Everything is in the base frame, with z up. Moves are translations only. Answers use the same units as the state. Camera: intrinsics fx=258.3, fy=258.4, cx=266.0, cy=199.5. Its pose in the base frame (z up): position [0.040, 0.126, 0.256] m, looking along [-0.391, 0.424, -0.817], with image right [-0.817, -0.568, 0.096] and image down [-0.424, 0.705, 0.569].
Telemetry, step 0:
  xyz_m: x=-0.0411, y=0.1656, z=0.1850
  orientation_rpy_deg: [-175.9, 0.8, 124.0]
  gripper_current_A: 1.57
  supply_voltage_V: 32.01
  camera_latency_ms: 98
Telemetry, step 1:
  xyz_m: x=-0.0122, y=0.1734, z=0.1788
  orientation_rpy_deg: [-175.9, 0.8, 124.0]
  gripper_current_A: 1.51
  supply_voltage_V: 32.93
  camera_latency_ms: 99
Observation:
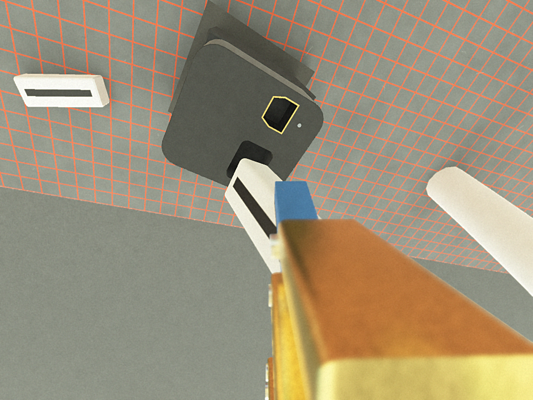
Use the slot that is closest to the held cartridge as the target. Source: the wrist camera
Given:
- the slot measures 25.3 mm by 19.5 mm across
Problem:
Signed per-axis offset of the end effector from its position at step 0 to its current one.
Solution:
x=0.0289, y=0.0078, z=-0.0062
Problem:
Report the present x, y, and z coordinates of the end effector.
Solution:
x=-0.0122, y=0.1734, z=0.1788
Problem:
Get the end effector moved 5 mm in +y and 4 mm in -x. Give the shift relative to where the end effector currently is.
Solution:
x=-0.0040, y=0.0050, z=0.0000
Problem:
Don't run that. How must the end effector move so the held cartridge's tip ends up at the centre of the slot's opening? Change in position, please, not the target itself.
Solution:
x=-0.0009, y=-0.0027, z=-0.0146
